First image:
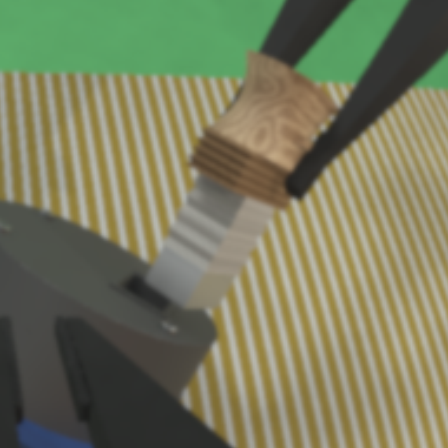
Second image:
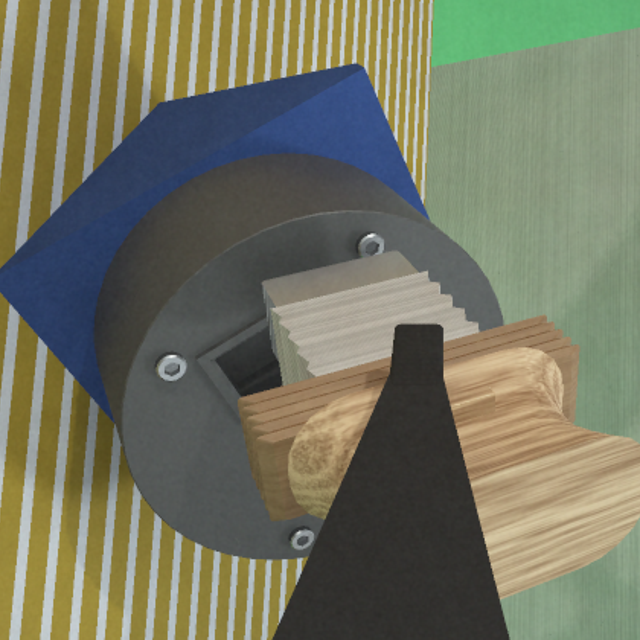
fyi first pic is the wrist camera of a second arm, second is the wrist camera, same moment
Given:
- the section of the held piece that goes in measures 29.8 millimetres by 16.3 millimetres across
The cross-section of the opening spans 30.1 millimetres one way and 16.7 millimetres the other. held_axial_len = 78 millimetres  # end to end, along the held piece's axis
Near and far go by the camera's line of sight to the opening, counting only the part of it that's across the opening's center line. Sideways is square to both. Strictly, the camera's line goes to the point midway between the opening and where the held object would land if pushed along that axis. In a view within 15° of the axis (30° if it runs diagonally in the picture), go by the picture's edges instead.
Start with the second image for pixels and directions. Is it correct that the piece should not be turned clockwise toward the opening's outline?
Yes
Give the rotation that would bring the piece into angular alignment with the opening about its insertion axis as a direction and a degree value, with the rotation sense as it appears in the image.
anticlockwise 19 deg
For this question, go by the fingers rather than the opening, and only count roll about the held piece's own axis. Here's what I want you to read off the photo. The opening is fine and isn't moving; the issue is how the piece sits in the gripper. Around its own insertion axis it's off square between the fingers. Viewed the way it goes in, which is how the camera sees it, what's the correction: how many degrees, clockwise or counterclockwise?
2 degrees clockwise
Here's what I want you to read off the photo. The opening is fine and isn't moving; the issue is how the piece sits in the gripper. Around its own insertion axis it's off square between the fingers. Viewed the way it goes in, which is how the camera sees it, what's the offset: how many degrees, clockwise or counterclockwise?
2 degrees counterclockwise
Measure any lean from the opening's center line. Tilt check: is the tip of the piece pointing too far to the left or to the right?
right
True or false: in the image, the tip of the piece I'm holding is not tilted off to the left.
True
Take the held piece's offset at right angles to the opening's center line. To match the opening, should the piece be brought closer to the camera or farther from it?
Farther
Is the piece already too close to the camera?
Yes
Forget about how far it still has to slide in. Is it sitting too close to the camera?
Yes
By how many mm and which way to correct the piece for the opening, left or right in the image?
14.1 mm left
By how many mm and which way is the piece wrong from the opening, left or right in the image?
14.1 mm right
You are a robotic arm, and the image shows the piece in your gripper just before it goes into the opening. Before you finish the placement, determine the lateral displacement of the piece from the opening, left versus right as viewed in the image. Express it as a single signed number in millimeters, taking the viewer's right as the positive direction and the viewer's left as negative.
+14.1 mm
